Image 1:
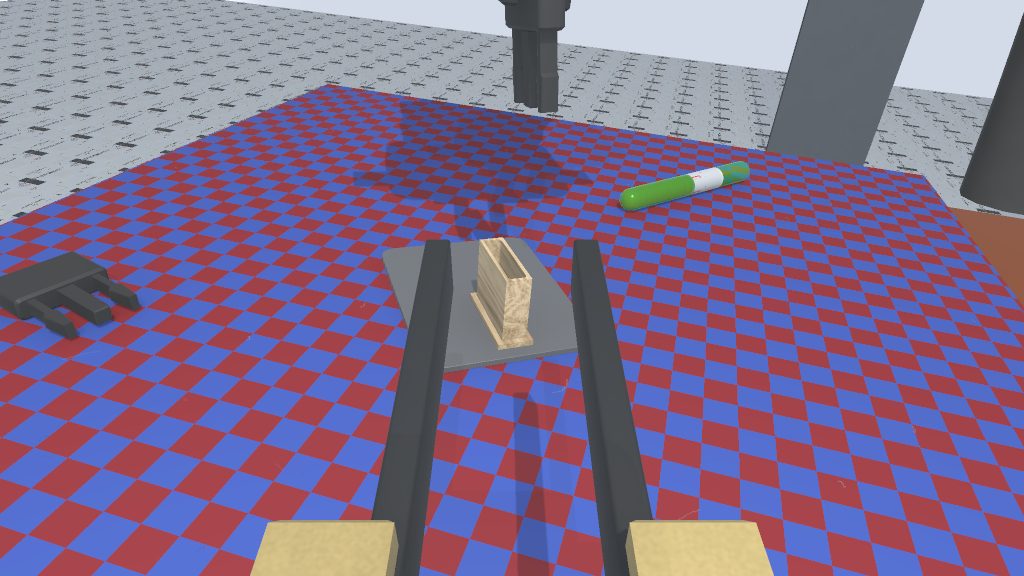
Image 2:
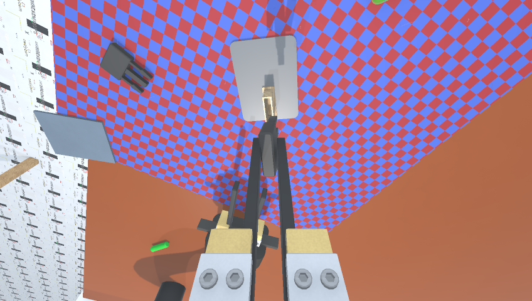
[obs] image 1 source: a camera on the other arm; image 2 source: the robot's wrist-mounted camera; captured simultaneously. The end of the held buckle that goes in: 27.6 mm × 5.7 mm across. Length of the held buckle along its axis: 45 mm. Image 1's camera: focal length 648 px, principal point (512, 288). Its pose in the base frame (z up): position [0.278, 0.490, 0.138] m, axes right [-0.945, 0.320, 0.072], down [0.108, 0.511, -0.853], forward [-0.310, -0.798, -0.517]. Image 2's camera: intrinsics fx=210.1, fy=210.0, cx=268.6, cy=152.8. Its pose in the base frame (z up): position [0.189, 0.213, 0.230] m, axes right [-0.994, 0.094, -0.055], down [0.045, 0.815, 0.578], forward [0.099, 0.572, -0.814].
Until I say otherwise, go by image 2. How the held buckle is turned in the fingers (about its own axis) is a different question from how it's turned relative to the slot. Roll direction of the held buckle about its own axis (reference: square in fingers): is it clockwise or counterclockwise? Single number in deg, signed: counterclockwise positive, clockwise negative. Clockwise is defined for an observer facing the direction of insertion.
5

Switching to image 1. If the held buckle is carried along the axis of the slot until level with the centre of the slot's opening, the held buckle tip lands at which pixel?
(522, 248)

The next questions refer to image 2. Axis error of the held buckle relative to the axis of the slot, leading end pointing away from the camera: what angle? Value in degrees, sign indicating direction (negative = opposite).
7

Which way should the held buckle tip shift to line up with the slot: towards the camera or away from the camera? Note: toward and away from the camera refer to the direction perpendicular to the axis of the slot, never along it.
away

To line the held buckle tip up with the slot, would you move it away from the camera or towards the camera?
away

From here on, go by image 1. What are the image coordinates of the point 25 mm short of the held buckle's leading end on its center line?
(533, 23)

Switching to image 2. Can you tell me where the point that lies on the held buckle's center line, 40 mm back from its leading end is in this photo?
(268, 153)

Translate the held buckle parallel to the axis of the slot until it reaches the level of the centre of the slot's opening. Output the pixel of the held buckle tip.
(276, 105)

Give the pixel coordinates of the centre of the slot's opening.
(268, 111)

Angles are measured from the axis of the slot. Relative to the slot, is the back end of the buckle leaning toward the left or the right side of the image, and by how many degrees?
Toward the left side, 5 degrees

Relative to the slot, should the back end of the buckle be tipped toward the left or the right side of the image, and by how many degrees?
Toward the right side, 5 degrees

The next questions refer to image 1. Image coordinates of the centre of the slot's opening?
(504, 258)

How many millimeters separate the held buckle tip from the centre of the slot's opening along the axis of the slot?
51.7 mm

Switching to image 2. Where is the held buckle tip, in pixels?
(274, 130)

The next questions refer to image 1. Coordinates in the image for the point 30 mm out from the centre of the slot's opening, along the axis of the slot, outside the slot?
(510, 178)

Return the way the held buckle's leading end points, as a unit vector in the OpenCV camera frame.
[0.03, 0.91, 0.42]

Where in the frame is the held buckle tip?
(535, 106)

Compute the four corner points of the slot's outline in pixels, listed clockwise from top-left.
(483, 240), (500, 239), (527, 277), (509, 279)

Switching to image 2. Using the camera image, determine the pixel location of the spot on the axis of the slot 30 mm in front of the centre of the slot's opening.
(266, 125)

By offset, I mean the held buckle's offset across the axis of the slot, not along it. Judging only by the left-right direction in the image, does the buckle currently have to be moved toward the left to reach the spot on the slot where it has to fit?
Yes

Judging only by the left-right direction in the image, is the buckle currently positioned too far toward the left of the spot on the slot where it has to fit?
No
